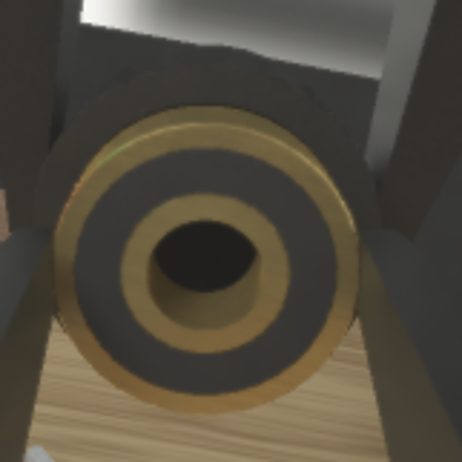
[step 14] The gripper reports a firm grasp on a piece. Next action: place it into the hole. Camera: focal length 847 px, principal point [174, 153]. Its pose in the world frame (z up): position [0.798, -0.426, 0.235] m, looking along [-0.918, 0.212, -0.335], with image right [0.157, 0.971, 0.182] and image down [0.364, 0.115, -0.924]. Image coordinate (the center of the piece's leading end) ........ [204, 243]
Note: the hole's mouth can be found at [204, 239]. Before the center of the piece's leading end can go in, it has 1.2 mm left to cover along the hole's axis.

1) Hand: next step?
It's lined up and straight, so guide it straight in.
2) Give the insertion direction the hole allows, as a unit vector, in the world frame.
[-0.97, 0.21, -0.11]
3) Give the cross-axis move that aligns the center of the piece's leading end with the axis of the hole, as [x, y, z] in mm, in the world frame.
[0.0, 0.0, 0.1]
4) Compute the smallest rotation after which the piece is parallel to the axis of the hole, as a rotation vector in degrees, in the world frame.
[0, 0, 0]
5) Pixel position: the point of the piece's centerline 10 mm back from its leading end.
[204, 267]
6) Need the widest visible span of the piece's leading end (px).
279
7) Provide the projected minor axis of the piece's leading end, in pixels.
263
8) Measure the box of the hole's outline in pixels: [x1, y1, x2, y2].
[67, 103, 343, 366]
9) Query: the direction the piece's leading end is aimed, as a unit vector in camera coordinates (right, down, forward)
[0.03, -0.23, 0.97]
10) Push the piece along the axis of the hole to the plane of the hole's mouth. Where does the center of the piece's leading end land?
[204, 240]
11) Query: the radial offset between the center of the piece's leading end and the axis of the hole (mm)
0
